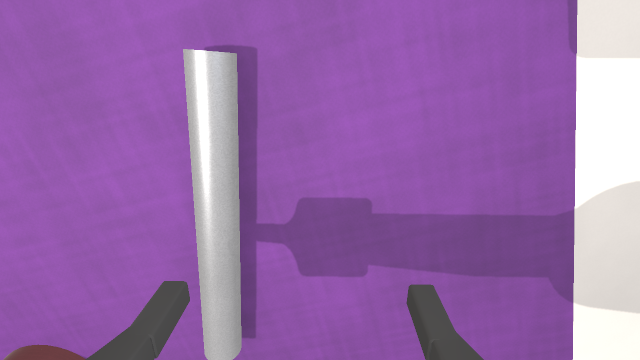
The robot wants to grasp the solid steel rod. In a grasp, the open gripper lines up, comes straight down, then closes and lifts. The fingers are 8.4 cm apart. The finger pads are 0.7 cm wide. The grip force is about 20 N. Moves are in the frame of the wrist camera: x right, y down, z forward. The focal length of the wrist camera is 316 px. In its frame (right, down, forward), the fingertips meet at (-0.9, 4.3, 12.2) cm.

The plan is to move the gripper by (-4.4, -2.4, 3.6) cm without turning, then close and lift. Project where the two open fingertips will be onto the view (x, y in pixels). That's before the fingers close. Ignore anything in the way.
(131, 217) and (299, 219)

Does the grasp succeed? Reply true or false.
true
